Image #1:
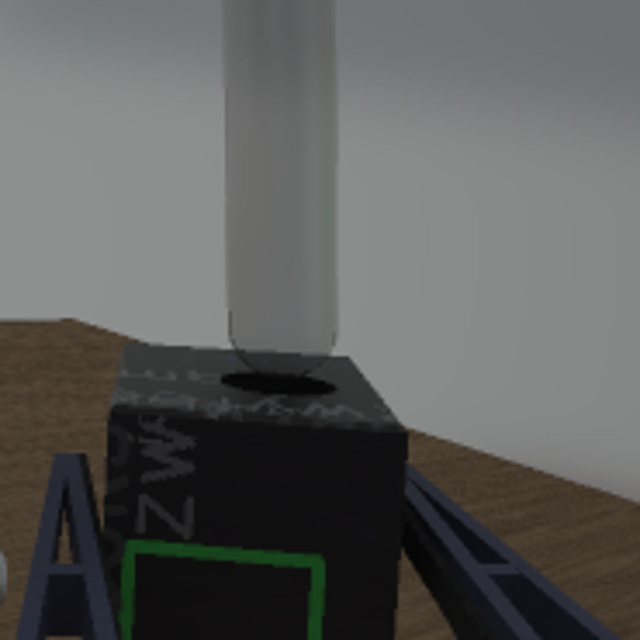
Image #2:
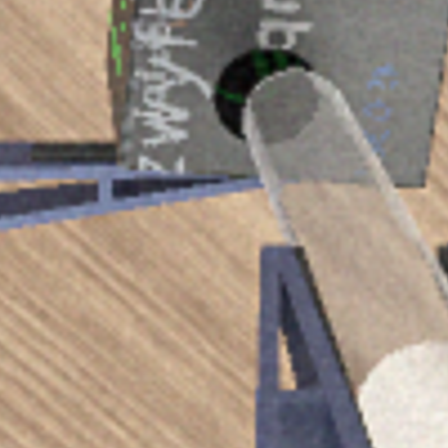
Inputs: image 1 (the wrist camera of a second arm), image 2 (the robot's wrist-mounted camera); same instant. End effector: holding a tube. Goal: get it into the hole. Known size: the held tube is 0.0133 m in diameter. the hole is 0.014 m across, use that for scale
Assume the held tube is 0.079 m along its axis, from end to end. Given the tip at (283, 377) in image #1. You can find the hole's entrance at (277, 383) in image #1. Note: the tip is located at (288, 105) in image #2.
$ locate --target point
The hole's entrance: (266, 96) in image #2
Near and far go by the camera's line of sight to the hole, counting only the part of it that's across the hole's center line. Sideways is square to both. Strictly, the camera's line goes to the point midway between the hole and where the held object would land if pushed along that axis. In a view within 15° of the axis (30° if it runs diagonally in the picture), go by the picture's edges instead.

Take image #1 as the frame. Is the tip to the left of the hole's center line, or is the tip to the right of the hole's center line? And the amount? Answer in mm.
right, 0.6 mm
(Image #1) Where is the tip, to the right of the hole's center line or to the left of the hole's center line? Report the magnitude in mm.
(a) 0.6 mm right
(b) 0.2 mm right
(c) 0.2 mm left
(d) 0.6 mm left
a
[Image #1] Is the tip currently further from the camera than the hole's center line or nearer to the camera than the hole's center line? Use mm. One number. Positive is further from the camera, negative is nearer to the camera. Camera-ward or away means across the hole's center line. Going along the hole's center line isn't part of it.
3.0
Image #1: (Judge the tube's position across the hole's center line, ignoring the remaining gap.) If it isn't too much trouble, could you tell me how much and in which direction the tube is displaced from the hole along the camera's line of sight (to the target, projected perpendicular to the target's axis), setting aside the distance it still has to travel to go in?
3.0 mm away from the camera
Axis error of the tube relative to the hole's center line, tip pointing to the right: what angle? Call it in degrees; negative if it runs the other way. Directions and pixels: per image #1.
3.9
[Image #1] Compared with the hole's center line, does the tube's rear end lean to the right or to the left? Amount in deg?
left, 3.9°
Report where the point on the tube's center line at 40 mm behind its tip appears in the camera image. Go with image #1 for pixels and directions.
(279, 52)
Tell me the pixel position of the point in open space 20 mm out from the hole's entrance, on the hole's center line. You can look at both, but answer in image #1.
(287, 220)
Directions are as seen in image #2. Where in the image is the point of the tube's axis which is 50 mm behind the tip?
(363, 266)
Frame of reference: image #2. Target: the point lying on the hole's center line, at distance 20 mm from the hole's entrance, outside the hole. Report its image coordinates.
(290, 161)
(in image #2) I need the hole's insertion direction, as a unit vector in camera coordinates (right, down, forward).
[-0.01, -0.30, 0.95]
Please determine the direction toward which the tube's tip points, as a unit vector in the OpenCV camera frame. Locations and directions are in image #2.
[0.00, -0.23, 0.97]
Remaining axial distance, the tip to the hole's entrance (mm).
0.2 mm
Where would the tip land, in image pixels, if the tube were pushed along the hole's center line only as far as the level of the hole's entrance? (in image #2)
(287, 104)
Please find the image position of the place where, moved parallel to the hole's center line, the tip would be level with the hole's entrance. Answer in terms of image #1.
(282, 379)
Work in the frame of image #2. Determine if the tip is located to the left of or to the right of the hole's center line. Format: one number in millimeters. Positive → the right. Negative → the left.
2.2
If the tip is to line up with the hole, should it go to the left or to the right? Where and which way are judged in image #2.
left
